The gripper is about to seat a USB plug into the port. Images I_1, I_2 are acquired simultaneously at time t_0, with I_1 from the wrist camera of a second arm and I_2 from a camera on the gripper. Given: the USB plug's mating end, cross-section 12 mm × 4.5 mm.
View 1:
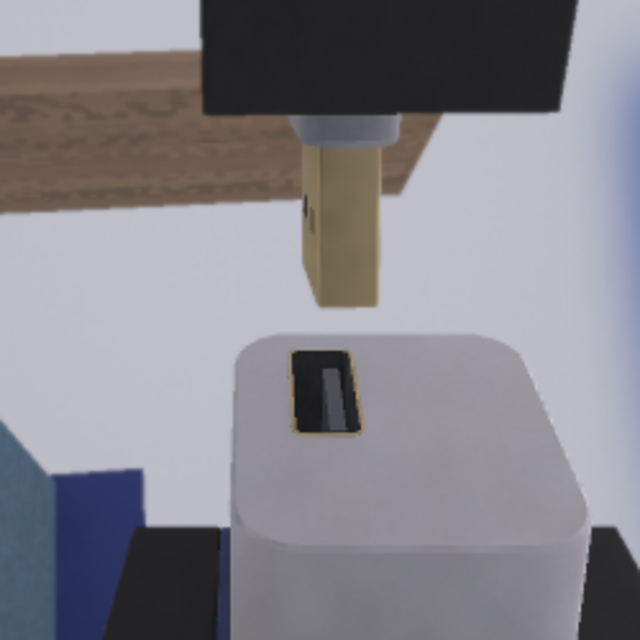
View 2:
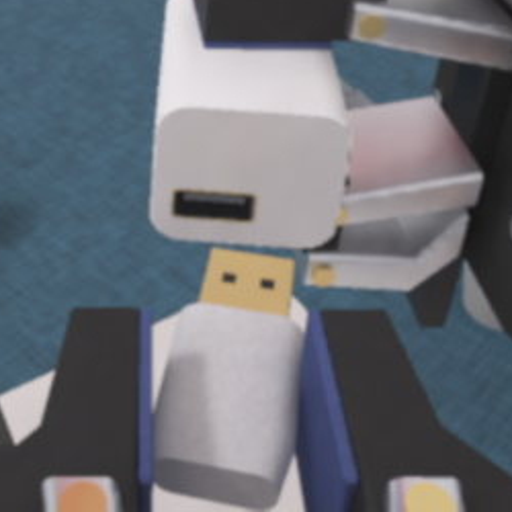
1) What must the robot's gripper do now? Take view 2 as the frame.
Swing the USB plug's rear end 10° right, pivoting on its tip. Roll it 3° clockwise, as seen from its rear end. Shift the USB plug 5.5 mm left. Then slide it straight in.
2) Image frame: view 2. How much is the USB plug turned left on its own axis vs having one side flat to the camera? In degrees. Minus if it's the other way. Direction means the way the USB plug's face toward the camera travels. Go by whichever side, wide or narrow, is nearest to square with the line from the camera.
+5
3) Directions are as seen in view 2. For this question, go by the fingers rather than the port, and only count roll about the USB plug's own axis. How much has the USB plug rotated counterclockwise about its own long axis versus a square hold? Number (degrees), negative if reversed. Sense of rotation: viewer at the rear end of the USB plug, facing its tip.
+2
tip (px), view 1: (337, 284)
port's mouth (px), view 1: (324, 389)
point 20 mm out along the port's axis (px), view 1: (329, 172)
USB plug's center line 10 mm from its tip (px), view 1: (338, 156)
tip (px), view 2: (252, 264)
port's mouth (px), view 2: (213, 205)
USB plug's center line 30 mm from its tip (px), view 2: (219, 446)
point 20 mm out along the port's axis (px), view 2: (214, 300)
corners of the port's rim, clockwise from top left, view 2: (174, 189), (255, 195), (252, 221), (172, 215)
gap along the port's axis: 12.9 mm
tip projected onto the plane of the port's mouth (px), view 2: (248, 206)
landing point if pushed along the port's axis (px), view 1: (333, 426)
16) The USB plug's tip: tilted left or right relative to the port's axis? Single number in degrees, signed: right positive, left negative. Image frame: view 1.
+1
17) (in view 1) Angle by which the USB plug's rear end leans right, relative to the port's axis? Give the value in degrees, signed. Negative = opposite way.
-1
